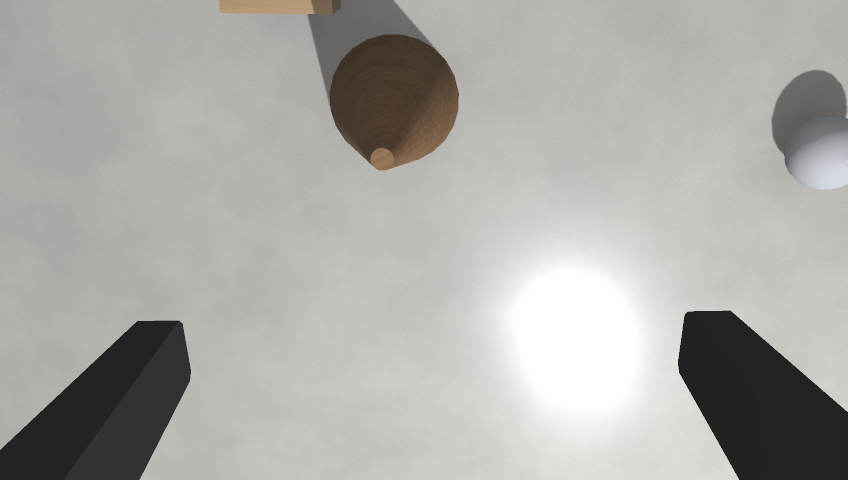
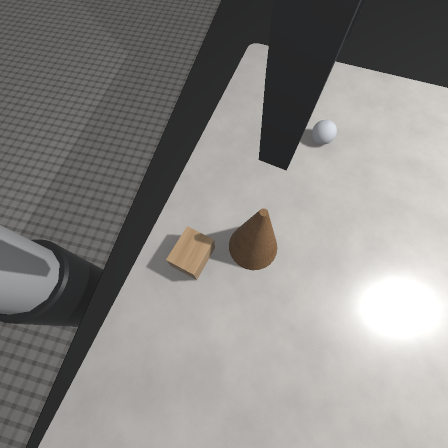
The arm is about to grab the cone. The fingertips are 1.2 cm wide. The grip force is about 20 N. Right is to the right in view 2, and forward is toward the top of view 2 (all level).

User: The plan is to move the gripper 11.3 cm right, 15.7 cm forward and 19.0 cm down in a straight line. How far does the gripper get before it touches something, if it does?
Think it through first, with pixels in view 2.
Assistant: Path of the gripper's tip: (310, 88) to (335, 127)
Height above the table: 20.4 cm to 1.4 cm
Nothing is in the way.
Answer: All the way
